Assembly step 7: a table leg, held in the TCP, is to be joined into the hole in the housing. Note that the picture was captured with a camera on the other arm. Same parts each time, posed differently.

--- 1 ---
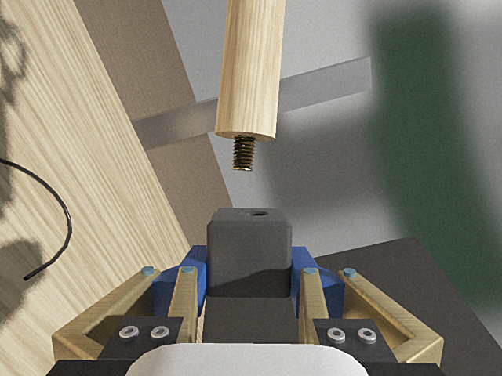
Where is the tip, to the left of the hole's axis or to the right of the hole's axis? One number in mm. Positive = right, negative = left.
-5.6
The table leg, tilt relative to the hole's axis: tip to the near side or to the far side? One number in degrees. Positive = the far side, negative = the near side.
-5
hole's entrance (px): (254, 213)

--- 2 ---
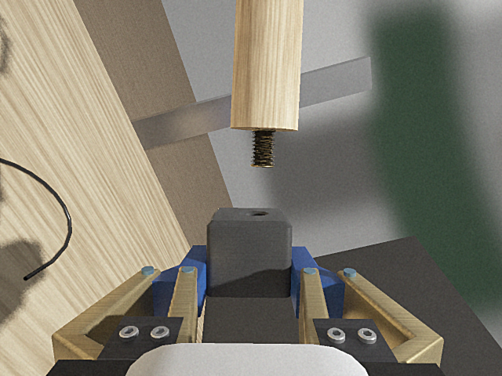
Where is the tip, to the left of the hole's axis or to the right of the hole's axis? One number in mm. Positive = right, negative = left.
3.2
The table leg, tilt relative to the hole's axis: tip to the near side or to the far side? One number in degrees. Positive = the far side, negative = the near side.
2
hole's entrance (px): (254, 213)

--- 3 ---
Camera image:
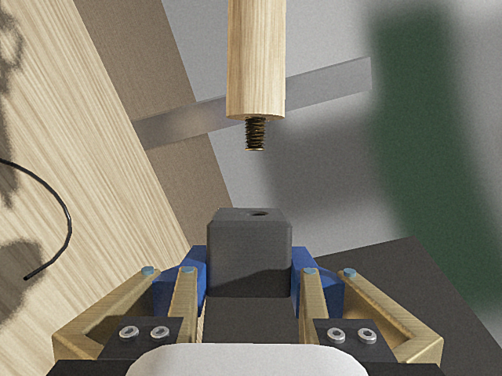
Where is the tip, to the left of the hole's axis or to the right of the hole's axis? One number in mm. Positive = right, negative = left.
0.0
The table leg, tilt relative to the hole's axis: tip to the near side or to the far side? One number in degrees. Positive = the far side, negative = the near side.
0
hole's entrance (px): (254, 213)
